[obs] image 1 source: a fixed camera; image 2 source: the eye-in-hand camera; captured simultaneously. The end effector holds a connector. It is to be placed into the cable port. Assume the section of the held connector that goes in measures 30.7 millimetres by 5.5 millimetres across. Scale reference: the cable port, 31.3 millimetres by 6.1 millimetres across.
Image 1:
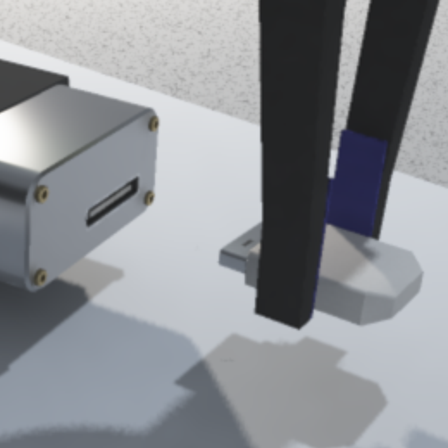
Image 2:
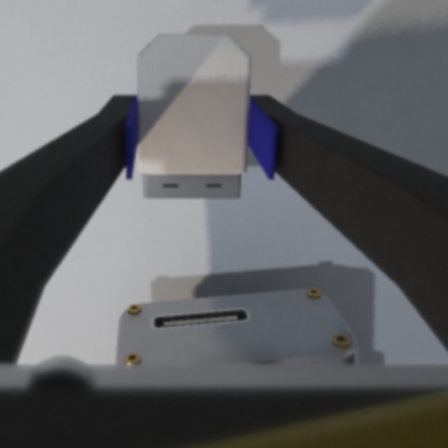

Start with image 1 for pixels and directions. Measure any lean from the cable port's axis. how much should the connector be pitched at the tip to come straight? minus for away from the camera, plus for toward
+4°
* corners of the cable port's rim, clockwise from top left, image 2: (153, 317), (245, 309), (248, 320), (153, 328)
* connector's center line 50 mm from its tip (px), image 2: (193, 36)
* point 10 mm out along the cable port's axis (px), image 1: (142, 209)
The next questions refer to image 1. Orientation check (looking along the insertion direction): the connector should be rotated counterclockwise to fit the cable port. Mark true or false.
True
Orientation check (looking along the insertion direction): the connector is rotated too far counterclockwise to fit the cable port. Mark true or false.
False
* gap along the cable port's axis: 44.1 mm
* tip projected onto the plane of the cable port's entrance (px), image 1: (113, 200)
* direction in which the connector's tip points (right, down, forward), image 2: [0.00, 0.98, 0.21]
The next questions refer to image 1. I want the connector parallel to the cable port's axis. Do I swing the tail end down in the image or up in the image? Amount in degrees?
up, 2°
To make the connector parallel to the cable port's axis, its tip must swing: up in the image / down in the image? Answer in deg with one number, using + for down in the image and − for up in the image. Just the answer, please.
2
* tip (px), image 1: (245, 239)
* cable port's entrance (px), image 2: (200, 318)
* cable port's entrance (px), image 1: (113, 201)
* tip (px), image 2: (191, 195)
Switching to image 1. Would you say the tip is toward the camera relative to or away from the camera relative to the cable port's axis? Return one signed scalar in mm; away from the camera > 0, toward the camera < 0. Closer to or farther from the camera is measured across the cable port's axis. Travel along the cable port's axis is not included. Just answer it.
-0.1
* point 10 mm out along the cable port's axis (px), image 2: (198, 291)
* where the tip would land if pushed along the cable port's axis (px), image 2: (200, 318)
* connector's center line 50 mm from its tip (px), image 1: (406, 294)
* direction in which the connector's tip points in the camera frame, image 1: [-0.84, -0.29, 0.45]
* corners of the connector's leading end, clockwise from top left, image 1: (219, 248), (271, 214), (269, 230), (217, 266)
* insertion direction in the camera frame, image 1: [-0.88, -0.27, 0.38]
